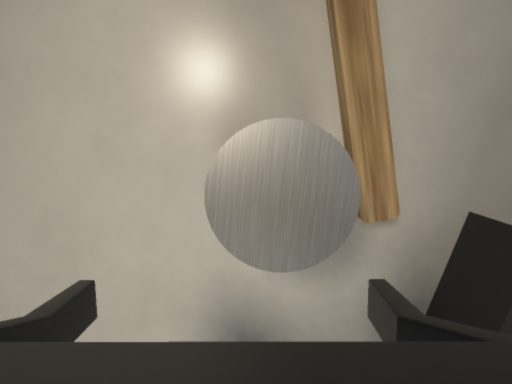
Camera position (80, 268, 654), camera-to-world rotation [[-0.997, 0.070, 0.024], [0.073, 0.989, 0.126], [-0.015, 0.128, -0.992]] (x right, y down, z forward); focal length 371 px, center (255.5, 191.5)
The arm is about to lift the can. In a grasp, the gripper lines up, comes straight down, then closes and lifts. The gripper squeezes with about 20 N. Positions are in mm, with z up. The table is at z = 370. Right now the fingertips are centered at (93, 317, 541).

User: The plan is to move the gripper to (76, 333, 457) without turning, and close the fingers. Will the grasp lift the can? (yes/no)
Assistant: no
